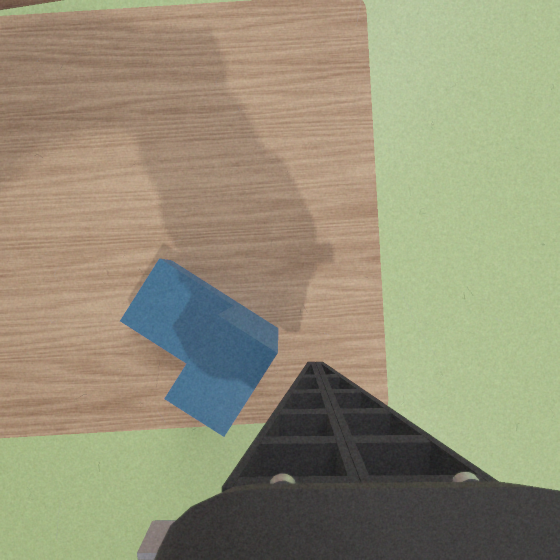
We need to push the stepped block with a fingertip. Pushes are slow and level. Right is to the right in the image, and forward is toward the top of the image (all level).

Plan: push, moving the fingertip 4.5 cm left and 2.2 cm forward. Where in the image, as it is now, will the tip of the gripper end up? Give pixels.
(225, 330)

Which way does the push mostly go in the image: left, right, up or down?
left

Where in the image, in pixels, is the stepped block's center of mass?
(213, 339)

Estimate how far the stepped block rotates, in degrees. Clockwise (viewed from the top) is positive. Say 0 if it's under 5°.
-27

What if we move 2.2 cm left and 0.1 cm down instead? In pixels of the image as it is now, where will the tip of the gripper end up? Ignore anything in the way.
(272, 371)

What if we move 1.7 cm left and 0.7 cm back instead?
(280, 388)
